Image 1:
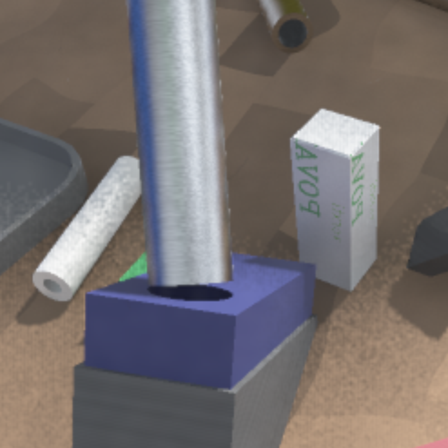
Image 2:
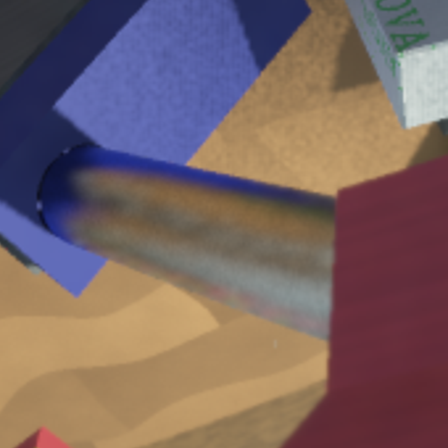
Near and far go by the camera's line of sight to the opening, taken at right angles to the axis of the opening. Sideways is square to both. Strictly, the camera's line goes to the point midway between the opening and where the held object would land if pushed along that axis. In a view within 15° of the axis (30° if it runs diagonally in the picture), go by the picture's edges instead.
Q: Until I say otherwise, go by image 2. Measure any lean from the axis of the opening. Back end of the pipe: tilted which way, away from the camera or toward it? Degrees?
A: Toward the camera, 9°
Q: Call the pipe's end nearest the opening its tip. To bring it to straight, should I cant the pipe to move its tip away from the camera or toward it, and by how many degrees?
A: Tip toward the camera, 9°
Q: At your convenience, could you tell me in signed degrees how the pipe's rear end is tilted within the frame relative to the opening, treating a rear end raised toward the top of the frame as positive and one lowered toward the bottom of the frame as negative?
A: +8°
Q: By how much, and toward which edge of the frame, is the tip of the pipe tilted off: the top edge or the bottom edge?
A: 8° toward the bottom edge
